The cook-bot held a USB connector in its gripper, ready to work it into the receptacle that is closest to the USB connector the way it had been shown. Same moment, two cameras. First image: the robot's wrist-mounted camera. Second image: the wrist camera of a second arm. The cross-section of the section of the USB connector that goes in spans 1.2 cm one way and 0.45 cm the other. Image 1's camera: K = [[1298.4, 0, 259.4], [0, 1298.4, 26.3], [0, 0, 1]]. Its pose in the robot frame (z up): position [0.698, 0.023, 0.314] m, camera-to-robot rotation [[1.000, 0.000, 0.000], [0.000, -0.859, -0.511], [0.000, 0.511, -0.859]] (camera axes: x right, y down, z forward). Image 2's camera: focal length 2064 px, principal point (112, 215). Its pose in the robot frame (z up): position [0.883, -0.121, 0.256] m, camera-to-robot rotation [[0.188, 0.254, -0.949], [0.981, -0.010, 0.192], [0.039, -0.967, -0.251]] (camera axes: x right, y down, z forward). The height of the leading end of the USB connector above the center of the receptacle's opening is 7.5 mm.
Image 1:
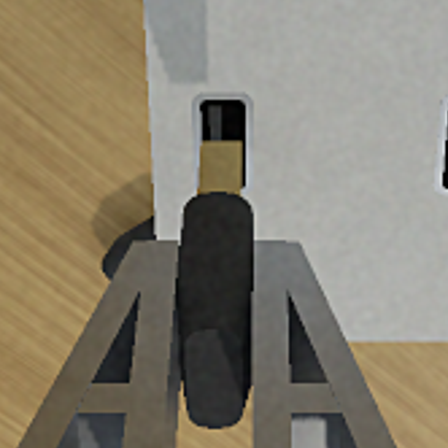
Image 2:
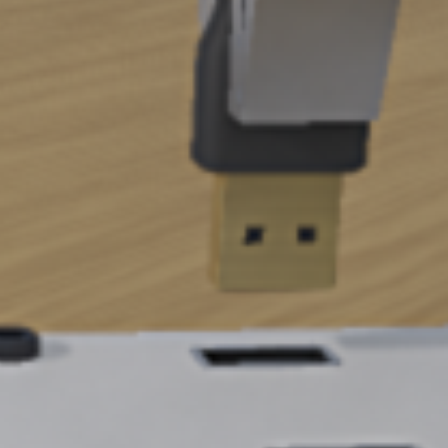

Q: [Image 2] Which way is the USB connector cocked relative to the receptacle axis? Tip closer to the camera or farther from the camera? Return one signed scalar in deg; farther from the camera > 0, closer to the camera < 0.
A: 0

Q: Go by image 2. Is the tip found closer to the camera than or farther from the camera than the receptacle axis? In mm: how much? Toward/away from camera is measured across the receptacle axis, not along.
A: 0.0 mm

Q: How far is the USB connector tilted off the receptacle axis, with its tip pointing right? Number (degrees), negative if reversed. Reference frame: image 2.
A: 0

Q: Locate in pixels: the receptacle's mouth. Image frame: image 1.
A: (223, 145)

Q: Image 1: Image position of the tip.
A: (221, 184)

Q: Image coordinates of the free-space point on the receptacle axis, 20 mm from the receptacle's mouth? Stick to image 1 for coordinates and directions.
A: (218, 259)

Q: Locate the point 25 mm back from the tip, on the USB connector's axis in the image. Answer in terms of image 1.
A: (215, 345)

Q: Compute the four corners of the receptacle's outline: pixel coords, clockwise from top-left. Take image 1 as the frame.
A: (200, 100), (245, 100), (246, 188), (202, 188)

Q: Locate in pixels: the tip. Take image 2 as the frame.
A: (270, 284)

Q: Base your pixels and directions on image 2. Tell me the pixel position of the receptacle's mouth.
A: (265, 356)

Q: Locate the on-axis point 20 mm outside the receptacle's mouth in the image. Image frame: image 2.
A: (277, 161)

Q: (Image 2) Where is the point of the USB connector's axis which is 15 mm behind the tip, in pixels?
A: (280, 136)

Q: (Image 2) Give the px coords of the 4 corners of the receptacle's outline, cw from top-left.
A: (197, 349), (319, 346), (333, 363), (209, 366)

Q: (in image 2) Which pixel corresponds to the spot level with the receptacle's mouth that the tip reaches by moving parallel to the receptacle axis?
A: (266, 356)

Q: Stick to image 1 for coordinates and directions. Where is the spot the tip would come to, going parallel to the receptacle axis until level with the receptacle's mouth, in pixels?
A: (223, 144)
